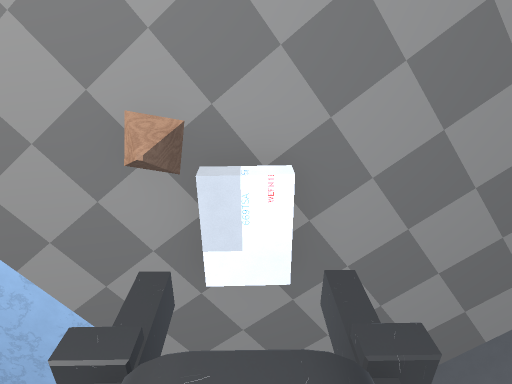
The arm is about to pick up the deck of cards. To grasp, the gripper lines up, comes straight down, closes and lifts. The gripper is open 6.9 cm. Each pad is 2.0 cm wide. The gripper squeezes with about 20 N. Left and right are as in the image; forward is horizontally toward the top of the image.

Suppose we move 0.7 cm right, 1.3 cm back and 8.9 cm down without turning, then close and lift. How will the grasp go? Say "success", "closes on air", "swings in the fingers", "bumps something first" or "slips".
bumps something first

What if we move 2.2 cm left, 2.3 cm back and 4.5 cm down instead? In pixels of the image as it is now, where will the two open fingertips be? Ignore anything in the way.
(158, 266) and (268, 265)

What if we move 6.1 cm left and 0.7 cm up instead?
(31, 299) and (189, 297)

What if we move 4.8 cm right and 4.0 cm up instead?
(287, 361) and (479, 358)

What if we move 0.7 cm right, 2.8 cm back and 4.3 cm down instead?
(204, 274) and (313, 273)
